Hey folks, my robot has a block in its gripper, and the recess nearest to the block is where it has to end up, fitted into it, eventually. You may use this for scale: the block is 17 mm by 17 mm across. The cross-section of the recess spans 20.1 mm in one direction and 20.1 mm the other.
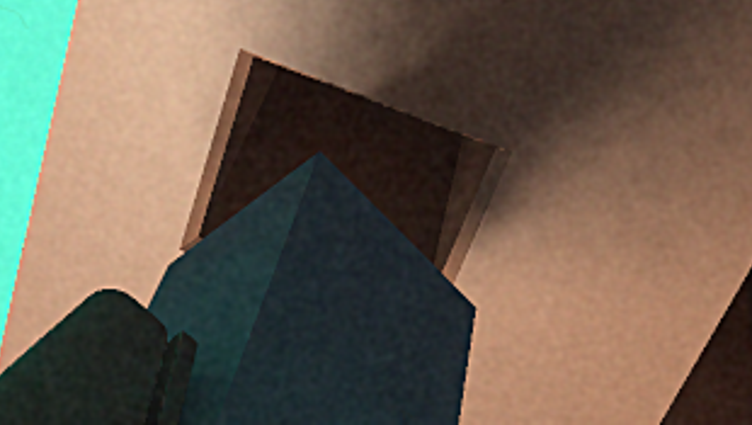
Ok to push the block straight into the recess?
Not yet. Swing the block's rear end 4.6° away from the camera, pivoting on its tip. Turn it 28.5° counterclockwise, as seen from its rear end. Move the block 2.5 mm toward the camera. Then guide it straight in.
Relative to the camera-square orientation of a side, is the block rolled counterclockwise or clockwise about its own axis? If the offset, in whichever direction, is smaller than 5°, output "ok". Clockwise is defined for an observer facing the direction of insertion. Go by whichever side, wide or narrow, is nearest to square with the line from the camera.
clockwise
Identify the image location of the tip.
[320, 282]
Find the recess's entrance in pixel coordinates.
[336, 203]
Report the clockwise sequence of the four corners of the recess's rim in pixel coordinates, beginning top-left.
[249, 63], [494, 156], [417, 333], [193, 245]
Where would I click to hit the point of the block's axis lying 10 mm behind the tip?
[288, 383]
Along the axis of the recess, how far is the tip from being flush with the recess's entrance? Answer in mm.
5.8 mm
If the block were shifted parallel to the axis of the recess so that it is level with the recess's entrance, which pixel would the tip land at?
[338, 229]
